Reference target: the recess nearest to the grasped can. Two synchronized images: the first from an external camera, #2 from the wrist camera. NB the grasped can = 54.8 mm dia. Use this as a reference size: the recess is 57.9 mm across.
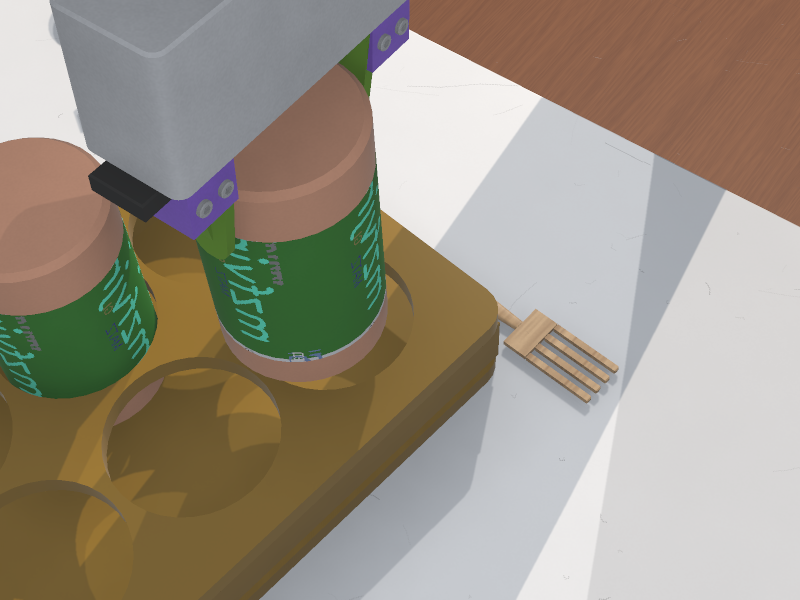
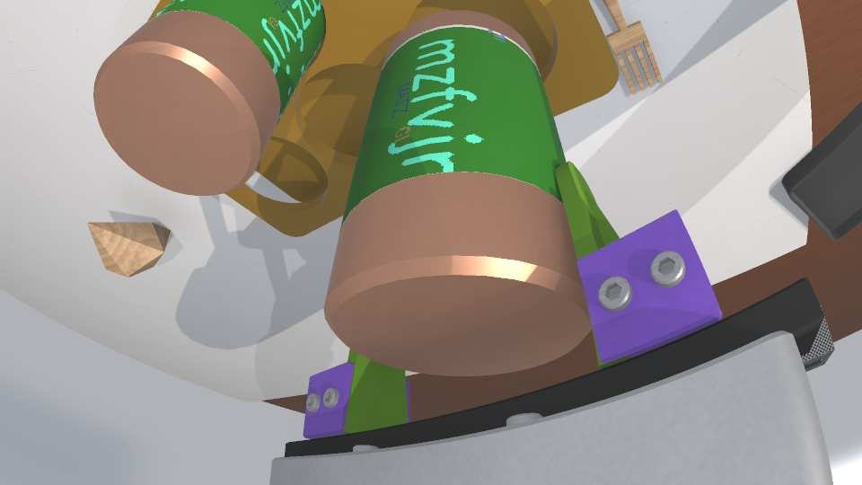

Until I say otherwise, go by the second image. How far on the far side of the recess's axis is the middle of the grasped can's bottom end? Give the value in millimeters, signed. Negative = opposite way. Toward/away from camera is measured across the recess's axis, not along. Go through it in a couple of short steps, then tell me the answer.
The second image: leading end at [459, 78], recess at [481, 49]
The first image: leading end at [304, 312], recess at [328, 315]
Let g be the gap along the axis, d the offset away from the second image's camera, and s the offset to the right in the second image
s ≈ -8.5 mm
In the second image it looks 9.9 mm out along the axis: 0.45 g + 0.89 d + 0.05 s = 9.9
In the first image it looks 2.2 mm out along the axis: 0.55 g - 0.83 d + 0.12 s = 2.2
Solving: g = 13.3 mm, d = 4.9 mm
Answer: 4.9
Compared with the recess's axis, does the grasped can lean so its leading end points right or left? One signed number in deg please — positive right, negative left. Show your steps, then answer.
Leading end at [459, 78]
50 mm back along its center line: [461, 176]
If it were straight, that would be at [461, 176]
The difference has a component of 0.0 px right
At about 3.79 px/mm, that's 0.0 / 3.79 = 0.0 mm
Its back end leans asin(0.0 / 50) = 0° that way
Answer: 0
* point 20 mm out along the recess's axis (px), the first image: [323, 282]
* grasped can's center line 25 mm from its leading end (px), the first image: [296, 268]
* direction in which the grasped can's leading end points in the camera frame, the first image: [0.04, 0.55, 0.83]
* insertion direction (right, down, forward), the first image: [0.04, 0.55, 0.83]
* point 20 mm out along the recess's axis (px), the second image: [484, 75]
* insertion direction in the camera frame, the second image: [0.06, -0.82, 0.58]
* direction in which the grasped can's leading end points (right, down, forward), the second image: [0.06, -0.82, 0.58]
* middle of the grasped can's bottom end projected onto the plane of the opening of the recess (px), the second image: [459, 61]
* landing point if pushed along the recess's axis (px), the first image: [308, 333]
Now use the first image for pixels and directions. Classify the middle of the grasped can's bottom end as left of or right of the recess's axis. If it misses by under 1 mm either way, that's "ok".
left
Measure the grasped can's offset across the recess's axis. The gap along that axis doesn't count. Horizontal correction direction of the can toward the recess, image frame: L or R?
R
